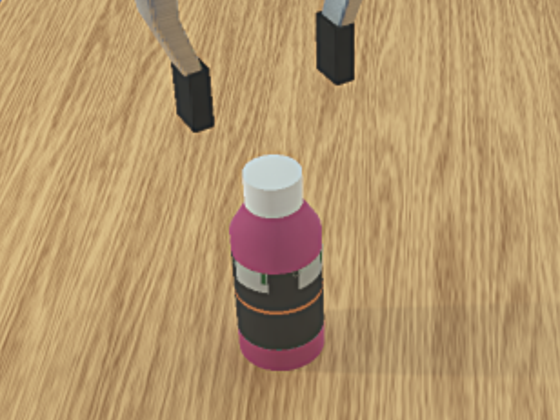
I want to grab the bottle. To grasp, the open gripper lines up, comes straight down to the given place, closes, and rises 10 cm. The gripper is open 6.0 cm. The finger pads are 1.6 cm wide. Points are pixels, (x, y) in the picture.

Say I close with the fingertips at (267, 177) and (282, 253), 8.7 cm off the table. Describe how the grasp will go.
It's held firmly, and lifts cleanly.
